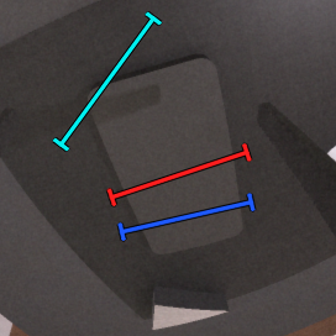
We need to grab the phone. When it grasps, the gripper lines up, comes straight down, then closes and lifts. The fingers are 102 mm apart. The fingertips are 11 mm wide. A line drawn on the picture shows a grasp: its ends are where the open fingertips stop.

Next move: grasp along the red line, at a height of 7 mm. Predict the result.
It's held firmly, and lifts cleanly.
